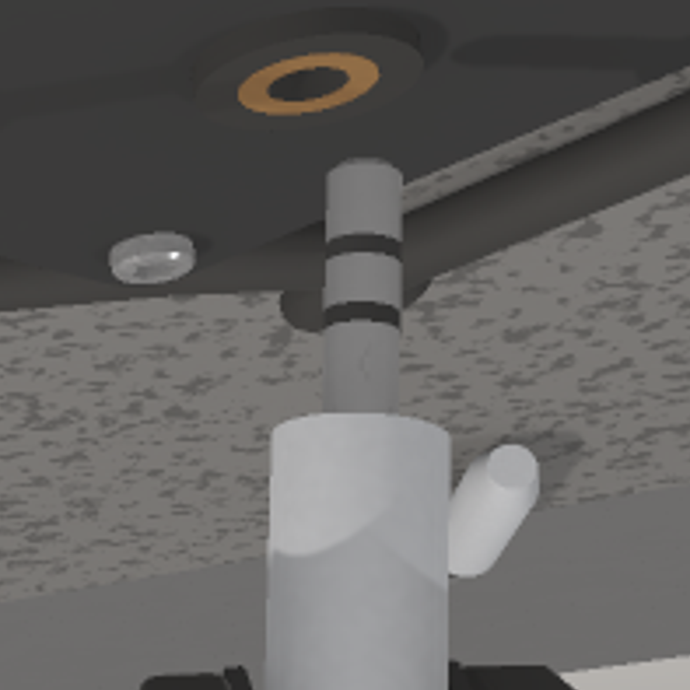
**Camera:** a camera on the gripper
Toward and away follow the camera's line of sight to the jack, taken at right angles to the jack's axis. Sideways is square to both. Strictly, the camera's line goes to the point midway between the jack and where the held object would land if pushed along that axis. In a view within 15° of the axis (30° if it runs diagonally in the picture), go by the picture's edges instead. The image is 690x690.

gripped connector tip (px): (364, 166)
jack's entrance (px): (307, 84)
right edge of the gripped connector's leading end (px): (390, 165)
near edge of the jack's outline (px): (304, 67)
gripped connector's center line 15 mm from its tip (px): (359, 456)
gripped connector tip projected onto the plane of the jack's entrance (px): (349, 75)
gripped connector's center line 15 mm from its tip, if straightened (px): (412, 454)
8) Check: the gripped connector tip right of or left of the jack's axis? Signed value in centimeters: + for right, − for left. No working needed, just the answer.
0.2
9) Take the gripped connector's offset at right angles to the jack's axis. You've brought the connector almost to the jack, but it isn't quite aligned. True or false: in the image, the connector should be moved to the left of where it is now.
True
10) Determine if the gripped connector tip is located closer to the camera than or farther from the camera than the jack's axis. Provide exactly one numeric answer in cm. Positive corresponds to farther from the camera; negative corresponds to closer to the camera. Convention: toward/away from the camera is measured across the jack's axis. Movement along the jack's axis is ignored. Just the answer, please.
0.0
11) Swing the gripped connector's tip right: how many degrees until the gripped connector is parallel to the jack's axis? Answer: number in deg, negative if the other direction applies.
-9
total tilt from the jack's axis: 9°
